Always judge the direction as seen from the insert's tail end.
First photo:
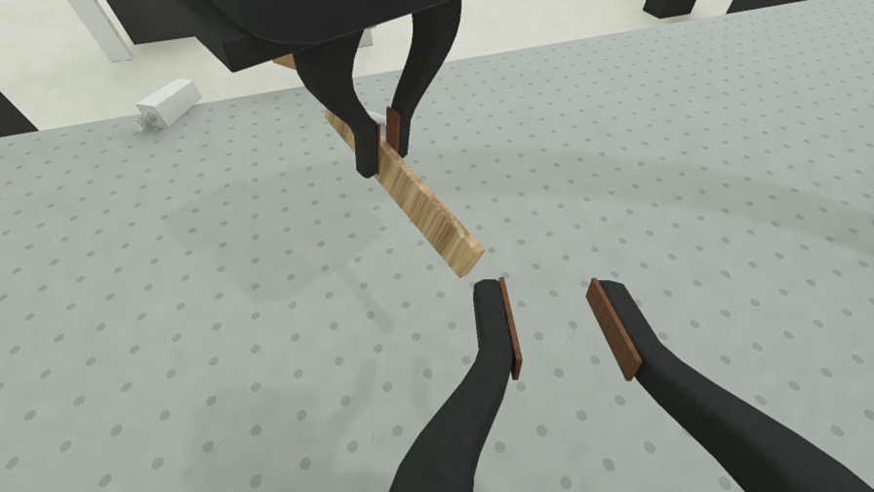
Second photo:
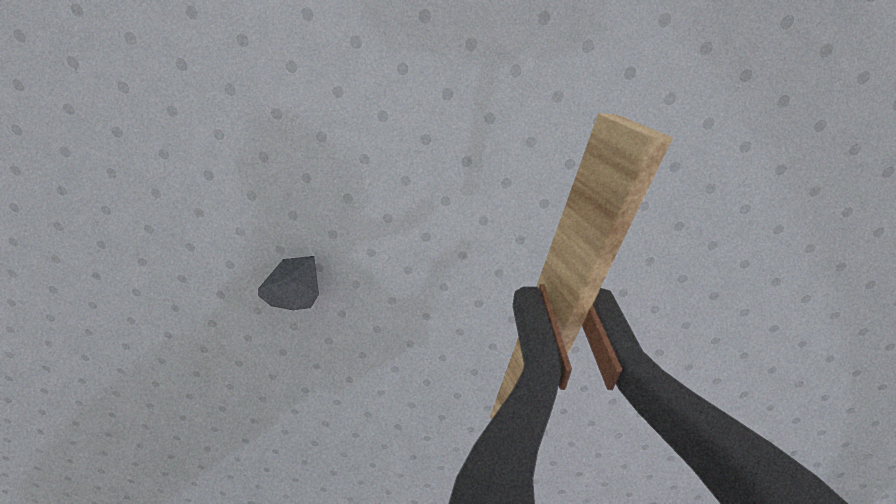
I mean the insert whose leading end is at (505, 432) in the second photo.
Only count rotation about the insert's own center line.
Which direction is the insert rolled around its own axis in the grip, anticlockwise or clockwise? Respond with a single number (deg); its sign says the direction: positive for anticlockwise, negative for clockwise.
20
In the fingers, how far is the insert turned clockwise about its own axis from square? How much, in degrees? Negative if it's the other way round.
-20
